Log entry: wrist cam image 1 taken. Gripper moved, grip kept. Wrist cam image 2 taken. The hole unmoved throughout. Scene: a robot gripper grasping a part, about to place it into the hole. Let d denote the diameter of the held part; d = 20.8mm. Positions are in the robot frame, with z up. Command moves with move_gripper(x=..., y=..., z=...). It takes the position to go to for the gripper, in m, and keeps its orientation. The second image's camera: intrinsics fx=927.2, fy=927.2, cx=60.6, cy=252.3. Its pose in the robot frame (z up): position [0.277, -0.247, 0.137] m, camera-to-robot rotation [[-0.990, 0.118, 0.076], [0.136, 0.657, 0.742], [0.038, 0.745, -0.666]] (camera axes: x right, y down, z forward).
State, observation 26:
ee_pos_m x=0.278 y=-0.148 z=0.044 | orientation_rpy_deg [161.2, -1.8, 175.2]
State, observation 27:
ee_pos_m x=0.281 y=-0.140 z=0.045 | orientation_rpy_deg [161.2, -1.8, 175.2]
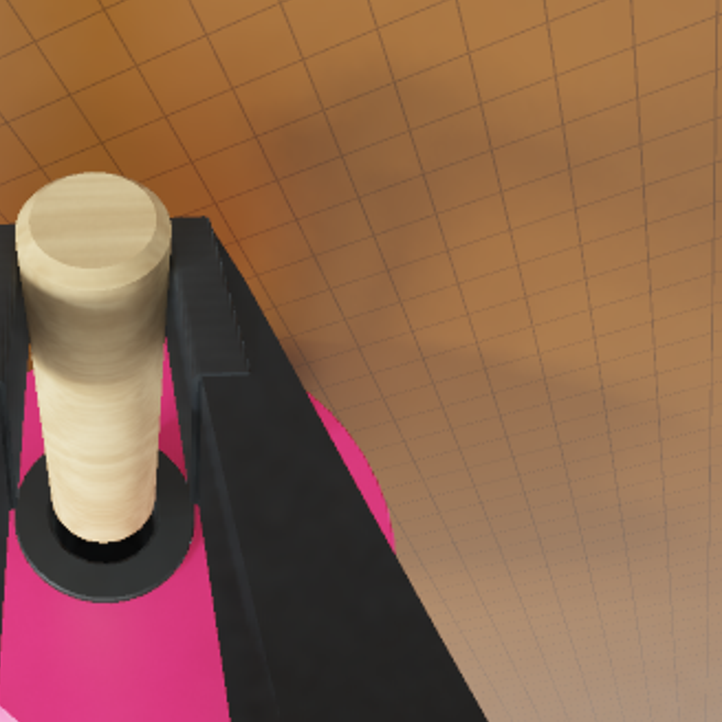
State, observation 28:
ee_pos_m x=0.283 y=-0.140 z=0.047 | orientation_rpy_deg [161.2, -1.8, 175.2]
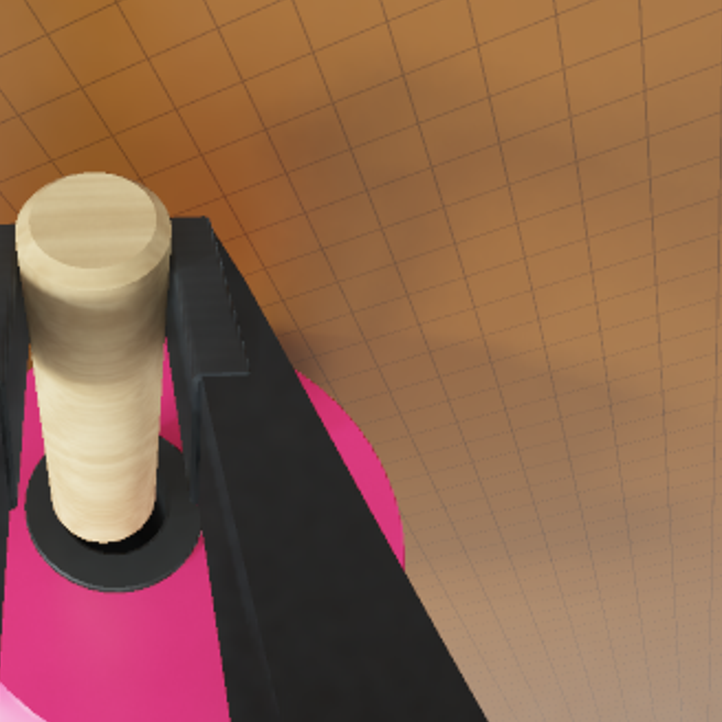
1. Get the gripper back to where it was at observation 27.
move_gripper(x=0.281, y=-0.140, z=0.045)
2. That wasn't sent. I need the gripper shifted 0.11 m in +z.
move_gripper(x=0.283, y=-0.140, z=0.157)
